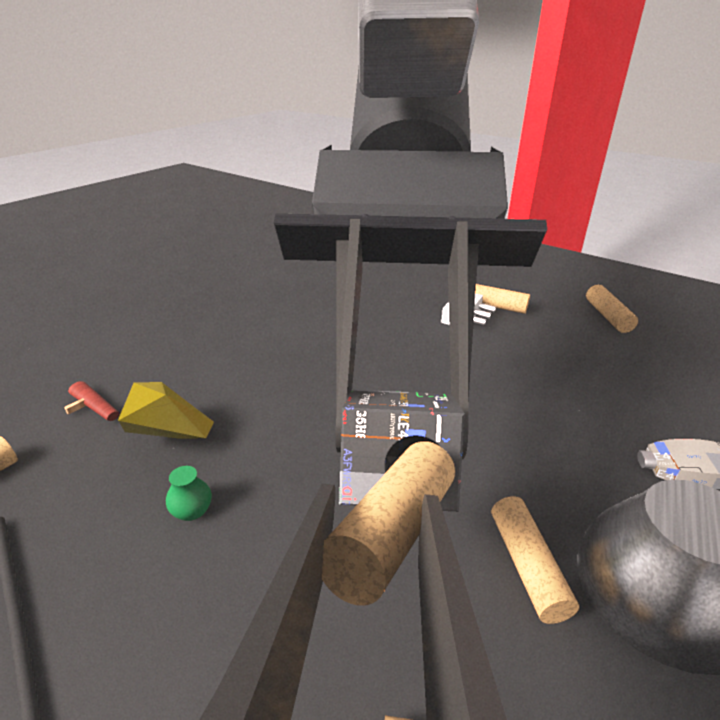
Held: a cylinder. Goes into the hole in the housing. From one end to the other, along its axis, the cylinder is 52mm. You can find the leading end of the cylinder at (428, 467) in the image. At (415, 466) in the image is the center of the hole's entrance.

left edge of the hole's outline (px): (384, 470)
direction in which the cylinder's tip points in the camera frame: [0.44, -0.23, 0.87]
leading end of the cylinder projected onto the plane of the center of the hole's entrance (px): (427, 462)

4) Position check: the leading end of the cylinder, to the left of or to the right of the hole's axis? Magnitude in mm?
3.6 mm right

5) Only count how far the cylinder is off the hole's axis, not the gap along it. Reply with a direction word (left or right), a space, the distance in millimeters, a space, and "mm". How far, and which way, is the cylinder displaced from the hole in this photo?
right 3.6 mm

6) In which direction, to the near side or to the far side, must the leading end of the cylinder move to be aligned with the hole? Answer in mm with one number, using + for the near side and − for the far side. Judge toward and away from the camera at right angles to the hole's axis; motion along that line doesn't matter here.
-0.7

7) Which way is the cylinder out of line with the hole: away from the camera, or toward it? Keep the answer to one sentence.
It is out of line toward the camera.

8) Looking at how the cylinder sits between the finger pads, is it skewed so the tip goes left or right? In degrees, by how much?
20.8° right
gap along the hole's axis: 5.3 mm

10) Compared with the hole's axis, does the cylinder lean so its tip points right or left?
right

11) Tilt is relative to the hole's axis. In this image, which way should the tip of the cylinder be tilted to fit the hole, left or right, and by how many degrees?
Left, 22.8 degrees
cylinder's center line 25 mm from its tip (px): (397, 508)

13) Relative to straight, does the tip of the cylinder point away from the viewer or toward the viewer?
toward

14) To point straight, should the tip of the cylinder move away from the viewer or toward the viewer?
away
